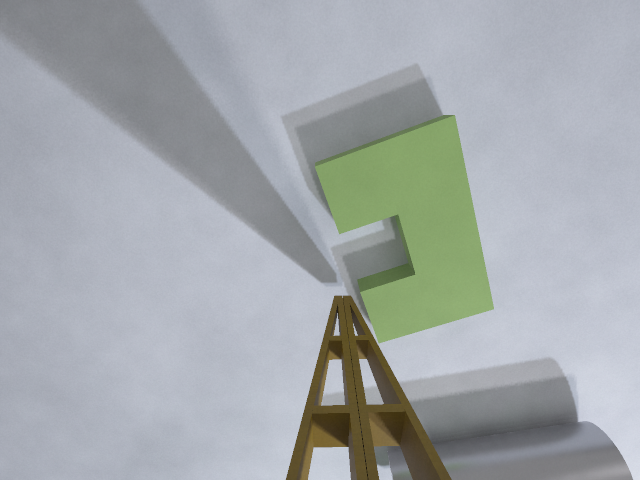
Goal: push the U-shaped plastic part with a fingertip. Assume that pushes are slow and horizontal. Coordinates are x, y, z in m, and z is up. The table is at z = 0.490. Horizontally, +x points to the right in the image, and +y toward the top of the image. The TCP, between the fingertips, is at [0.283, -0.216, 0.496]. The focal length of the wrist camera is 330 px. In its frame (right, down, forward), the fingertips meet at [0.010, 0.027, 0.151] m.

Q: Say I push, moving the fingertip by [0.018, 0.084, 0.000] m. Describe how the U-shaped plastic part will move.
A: It slides, and turns clockwise by about 45° (seen from above).

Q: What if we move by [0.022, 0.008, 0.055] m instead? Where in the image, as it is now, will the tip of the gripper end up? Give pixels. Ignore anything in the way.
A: [430, 371]
